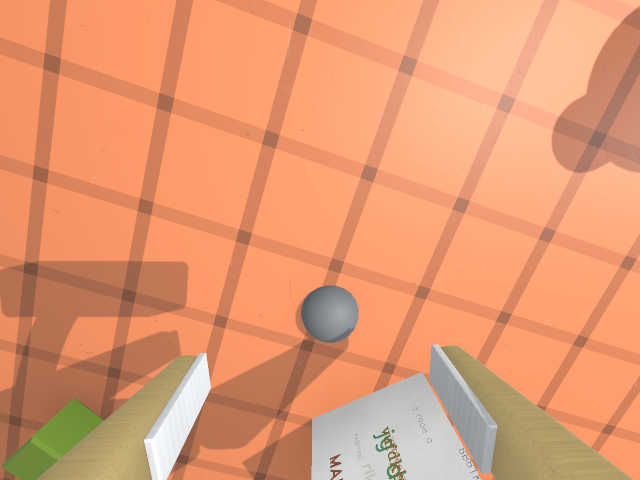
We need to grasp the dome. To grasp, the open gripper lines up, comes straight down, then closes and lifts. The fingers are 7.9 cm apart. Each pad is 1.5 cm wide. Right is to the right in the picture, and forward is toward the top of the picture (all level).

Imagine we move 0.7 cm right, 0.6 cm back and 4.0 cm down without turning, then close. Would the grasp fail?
Yes.
